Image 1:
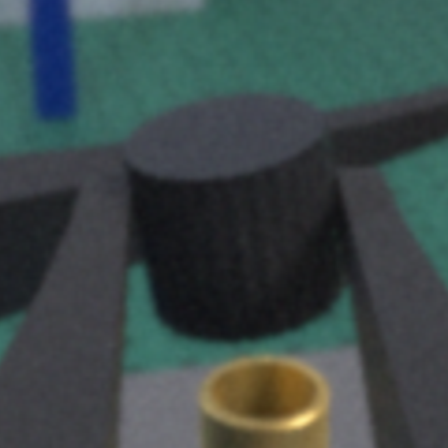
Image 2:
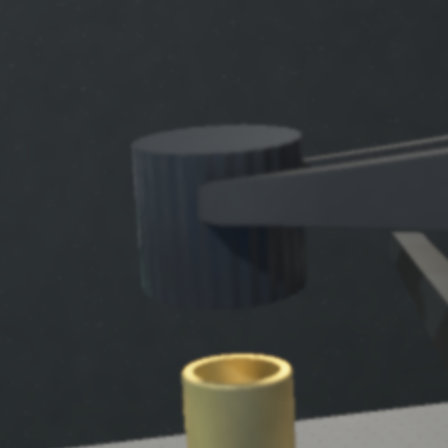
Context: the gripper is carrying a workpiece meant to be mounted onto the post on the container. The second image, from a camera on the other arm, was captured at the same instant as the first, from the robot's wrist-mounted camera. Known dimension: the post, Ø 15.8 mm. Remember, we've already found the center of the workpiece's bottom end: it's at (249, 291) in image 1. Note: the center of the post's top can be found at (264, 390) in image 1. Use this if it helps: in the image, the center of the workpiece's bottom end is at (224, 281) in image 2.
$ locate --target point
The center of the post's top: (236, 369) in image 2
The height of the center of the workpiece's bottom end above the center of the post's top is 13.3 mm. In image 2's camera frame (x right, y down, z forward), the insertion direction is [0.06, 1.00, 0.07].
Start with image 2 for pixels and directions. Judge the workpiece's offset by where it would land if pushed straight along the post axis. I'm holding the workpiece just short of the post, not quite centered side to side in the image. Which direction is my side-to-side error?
Leftward.
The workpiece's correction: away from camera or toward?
Away from the camera.
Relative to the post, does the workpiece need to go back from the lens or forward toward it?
Back from the lens, 2 mm.
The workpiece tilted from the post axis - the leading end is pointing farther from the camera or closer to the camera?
Farther
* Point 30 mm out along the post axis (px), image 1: (264, 166)
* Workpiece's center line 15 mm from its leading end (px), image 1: (231, 177)
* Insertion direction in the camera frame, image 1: [0.02, 0.93, 0.36]
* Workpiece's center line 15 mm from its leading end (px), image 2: (218, 177)
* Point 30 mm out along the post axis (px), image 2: (224, 162)
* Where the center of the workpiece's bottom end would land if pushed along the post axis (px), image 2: (229, 373)
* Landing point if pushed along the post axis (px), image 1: (249, 385)
